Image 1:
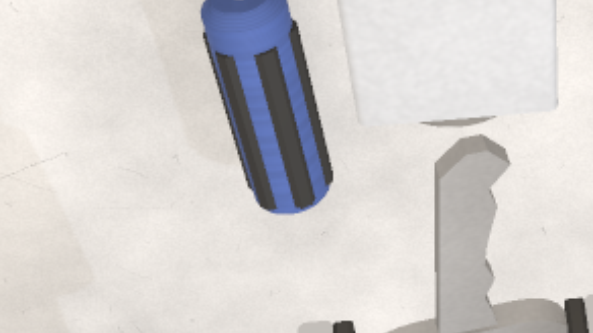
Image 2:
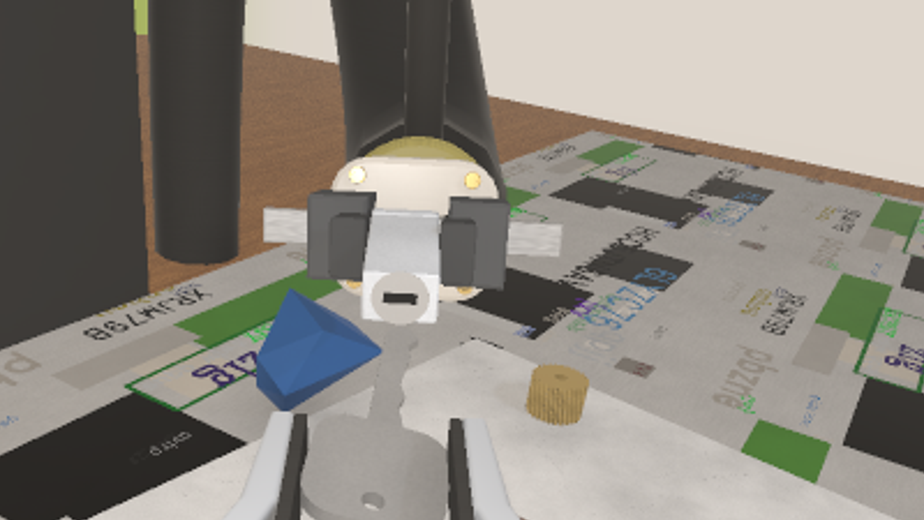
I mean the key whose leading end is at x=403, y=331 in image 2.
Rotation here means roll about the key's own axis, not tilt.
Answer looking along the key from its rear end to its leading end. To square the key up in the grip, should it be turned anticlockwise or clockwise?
Anticlockwise
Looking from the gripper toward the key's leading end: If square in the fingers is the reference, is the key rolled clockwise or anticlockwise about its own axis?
Clockwise
